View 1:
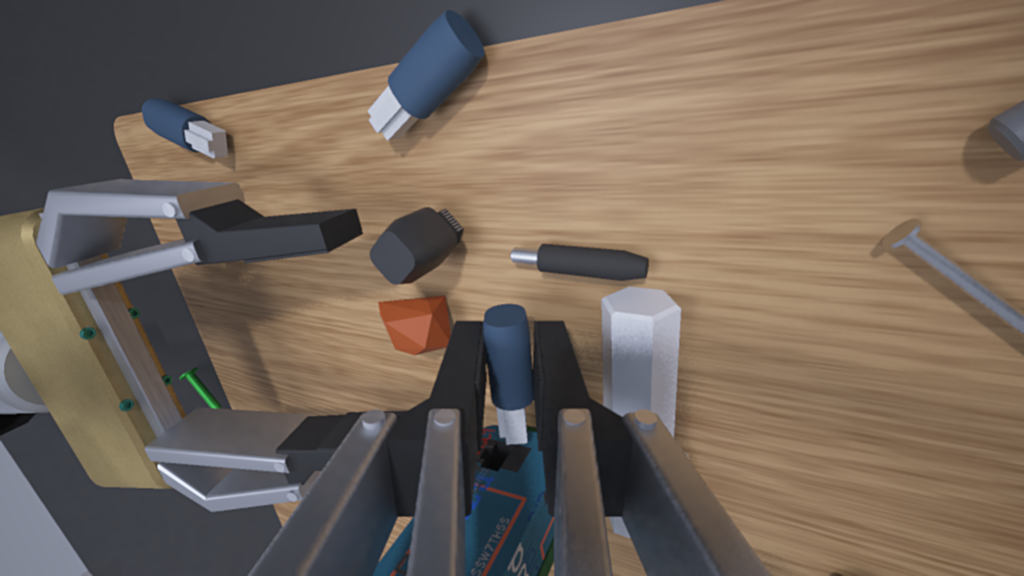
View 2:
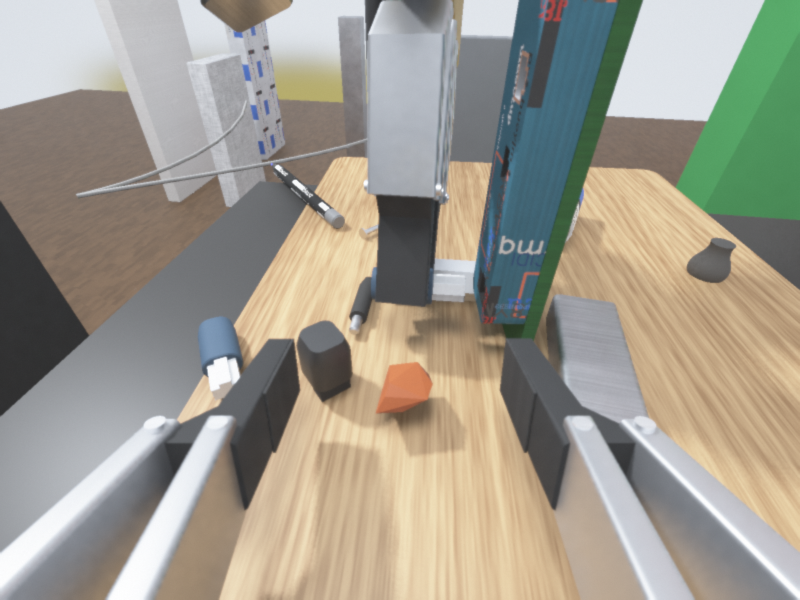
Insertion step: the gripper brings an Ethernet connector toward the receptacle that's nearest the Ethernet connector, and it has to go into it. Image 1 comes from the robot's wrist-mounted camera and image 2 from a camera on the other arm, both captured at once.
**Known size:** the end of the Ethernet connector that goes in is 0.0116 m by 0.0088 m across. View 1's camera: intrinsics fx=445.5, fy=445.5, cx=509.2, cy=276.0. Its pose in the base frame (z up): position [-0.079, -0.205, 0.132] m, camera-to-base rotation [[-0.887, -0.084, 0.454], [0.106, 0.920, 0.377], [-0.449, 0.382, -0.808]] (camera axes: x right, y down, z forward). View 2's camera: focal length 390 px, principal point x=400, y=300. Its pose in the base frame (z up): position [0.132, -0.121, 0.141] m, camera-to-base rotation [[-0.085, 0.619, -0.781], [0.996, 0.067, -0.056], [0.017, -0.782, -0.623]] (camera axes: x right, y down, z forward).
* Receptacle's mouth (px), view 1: x=497, y=456
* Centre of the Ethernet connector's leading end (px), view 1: x=516, y=431
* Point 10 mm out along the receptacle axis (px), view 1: x=491, y=432
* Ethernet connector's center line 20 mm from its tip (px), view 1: x=511, y=381
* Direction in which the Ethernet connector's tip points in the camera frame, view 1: [0.09, 0.92, 0.37]
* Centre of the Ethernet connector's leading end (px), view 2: x=464, y=288
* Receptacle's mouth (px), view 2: x=482, y=286
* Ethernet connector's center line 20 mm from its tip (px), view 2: x=422, y=286
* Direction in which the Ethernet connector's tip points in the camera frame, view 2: [1.00, 0.06, -0.08]
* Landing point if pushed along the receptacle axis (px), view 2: x=478, y=288
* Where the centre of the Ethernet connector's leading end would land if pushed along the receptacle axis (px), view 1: x=520, y=447
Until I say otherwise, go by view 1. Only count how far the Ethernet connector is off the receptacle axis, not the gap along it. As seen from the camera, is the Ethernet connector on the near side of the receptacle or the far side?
far
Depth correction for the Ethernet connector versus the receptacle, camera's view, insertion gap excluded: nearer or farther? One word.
nearer
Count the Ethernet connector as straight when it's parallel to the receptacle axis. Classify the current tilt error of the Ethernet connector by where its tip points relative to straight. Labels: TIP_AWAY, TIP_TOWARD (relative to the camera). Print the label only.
TIP_AWAY
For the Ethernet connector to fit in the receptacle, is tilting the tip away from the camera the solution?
No
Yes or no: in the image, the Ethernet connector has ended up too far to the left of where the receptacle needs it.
No
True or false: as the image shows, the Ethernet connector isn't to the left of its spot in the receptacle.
True
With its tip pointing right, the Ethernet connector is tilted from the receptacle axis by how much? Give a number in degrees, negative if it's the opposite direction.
-5
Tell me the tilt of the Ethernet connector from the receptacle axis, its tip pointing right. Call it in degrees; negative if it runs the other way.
-5
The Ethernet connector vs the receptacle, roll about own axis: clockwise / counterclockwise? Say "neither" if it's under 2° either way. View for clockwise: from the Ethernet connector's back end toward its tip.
Counterclockwise
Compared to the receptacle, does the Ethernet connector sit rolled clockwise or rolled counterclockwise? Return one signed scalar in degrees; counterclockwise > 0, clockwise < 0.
+27
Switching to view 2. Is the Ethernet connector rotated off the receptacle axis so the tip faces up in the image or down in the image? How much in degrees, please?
2° down
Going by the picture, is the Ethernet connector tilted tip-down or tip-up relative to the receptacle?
tip-down
